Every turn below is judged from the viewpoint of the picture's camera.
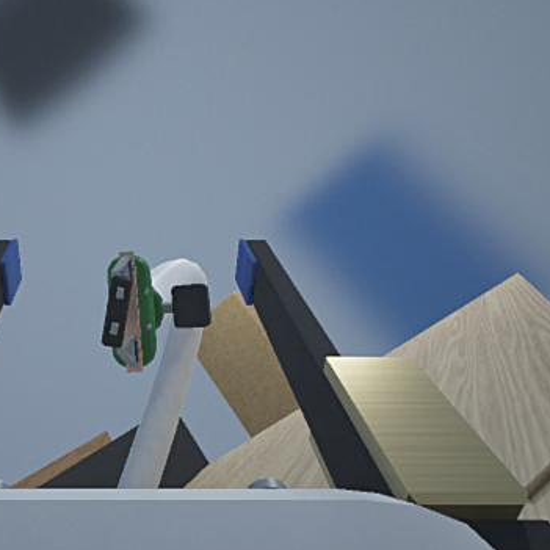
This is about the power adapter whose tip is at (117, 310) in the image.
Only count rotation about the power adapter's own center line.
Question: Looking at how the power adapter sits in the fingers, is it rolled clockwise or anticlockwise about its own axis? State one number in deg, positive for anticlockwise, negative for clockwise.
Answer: -13.3
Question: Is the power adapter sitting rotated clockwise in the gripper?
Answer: yes
